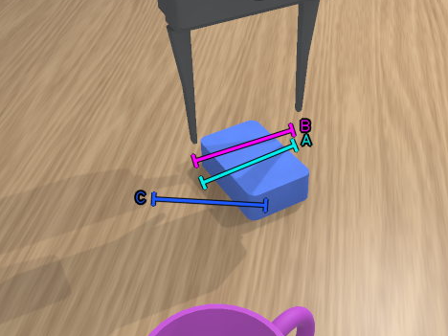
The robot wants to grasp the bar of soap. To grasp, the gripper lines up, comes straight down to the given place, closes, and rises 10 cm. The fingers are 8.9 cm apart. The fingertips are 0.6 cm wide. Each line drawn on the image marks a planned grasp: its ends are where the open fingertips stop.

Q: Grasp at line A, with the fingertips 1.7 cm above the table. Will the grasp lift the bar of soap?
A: Yes
